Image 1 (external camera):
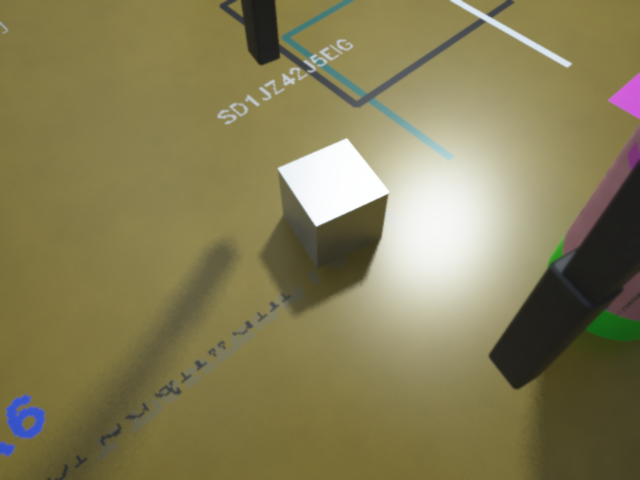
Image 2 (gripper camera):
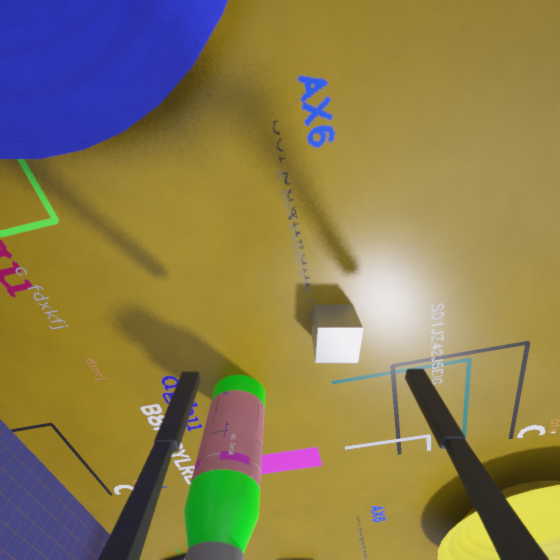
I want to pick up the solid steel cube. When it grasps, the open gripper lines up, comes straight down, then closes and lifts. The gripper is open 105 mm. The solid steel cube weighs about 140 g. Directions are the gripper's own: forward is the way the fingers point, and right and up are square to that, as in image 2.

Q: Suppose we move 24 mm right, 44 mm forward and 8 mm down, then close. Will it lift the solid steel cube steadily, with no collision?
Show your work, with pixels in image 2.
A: Open fingertips: (254, 335) and (414, 333)
Their height above the table: 10 mm
Way in: clear.
The fingers overlap it by 16 mm from their tips.
Width at the pads: 25 mm
Once gripped, the pads press on it head-on.
Weight: about 140 g
Center of mass: (335, 332), 4 mm horizontally from the middle of where it's gripped
The pads can hold that.
Answer: Yes
